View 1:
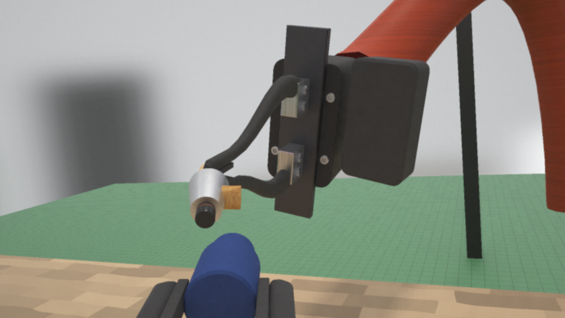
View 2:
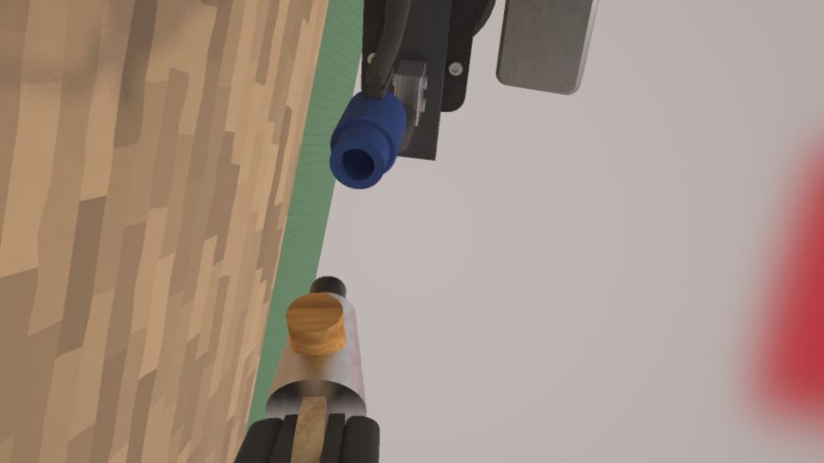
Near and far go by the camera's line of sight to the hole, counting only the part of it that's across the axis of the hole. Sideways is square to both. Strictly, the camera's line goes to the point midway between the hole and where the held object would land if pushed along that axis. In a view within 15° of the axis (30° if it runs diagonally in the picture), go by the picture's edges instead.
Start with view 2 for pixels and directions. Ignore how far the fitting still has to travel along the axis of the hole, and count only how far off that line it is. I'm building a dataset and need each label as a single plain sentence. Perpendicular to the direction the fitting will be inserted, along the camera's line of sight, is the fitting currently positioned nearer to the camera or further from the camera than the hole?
It is positioned further from the camera.
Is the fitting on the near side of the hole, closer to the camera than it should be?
No
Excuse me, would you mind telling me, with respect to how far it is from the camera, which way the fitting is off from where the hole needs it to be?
Too far from the camera
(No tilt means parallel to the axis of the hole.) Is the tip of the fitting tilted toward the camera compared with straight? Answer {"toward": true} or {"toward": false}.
{"toward": true}
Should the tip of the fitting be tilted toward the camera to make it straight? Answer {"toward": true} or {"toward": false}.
{"toward": false}
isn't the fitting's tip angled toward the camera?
yes
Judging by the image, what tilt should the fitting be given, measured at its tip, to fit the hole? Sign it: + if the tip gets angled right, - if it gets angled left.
10°
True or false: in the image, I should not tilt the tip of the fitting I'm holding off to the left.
True
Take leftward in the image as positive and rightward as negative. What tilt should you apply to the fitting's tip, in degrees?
-10°
